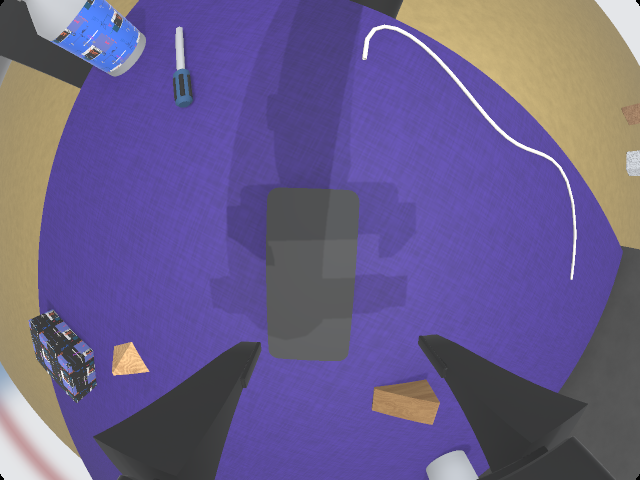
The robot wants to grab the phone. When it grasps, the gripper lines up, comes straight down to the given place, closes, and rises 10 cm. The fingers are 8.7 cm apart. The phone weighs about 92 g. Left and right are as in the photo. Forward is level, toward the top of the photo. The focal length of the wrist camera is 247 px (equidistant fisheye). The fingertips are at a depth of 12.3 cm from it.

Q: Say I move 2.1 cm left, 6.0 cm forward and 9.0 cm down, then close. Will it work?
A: Yes

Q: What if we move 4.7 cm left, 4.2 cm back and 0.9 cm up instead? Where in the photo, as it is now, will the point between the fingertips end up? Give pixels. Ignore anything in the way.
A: (259, 408)
